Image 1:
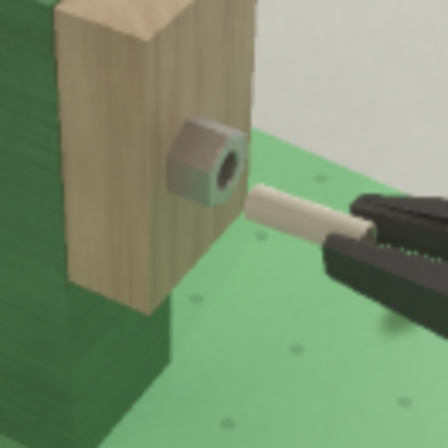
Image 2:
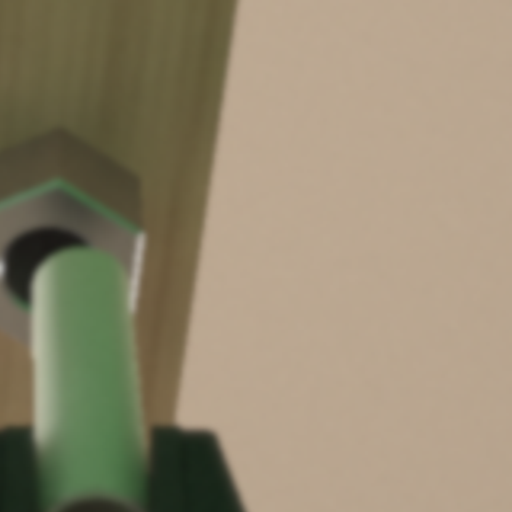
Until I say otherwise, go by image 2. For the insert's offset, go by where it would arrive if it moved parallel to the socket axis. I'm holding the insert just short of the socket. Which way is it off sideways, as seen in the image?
Right.
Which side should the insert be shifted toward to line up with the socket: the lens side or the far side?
the far side
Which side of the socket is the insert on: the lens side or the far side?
the lens side
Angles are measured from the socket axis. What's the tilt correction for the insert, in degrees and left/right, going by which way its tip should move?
2° right
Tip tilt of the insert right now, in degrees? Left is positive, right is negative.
+2°
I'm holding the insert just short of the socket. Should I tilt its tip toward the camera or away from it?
Away from the camera.
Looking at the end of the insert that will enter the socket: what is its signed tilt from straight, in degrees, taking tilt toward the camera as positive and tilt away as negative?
5°
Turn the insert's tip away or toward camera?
away
